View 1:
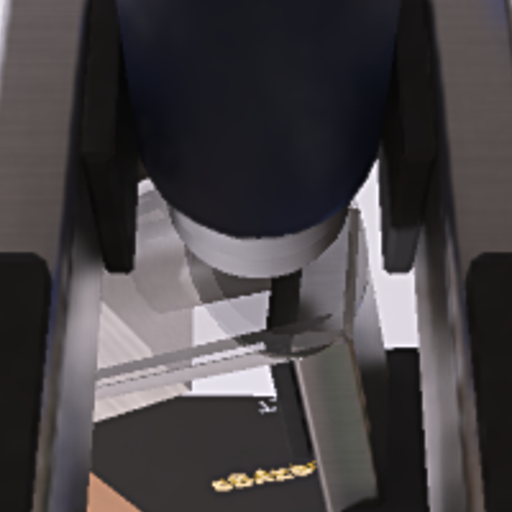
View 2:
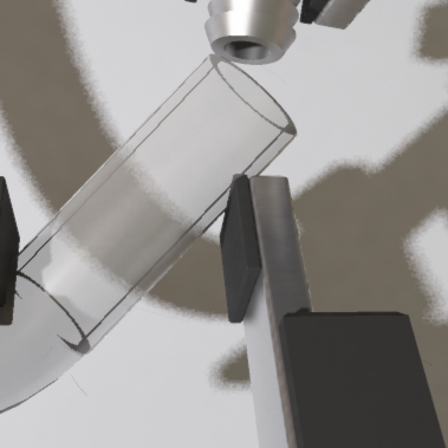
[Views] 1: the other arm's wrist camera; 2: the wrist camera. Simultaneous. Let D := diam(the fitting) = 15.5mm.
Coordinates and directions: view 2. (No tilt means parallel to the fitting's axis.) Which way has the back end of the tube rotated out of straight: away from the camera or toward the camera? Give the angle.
Away from the camera, 6°
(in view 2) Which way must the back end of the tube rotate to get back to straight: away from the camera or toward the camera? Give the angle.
Toward the camera, 6°
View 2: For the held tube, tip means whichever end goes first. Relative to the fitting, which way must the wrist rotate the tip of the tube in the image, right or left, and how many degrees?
Left, 34 degrees
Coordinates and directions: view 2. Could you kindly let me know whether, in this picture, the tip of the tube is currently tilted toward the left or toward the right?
The tip is tilted toward the right.
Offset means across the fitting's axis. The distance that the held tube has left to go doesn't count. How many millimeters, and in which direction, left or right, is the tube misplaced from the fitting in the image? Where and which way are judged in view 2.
2.1 mm, right
